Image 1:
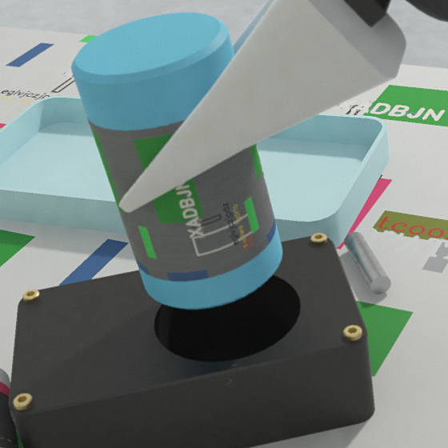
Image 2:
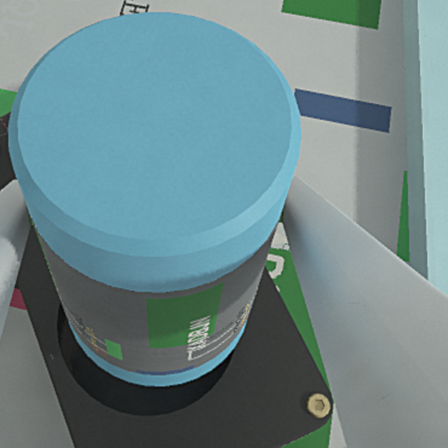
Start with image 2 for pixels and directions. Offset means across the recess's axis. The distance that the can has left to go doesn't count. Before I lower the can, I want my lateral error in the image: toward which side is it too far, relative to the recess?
The right.
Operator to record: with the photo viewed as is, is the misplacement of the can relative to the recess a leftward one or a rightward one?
Rightward
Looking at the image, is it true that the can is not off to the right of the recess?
No
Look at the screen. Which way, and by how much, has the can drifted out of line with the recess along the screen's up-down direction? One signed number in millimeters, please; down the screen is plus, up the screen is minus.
-3.0 mm
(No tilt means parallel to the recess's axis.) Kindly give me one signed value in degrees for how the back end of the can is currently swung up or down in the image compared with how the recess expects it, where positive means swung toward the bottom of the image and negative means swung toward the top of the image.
-4.5°
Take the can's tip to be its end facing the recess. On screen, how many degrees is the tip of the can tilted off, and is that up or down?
4.5°, down
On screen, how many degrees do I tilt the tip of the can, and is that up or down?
4.5°, up
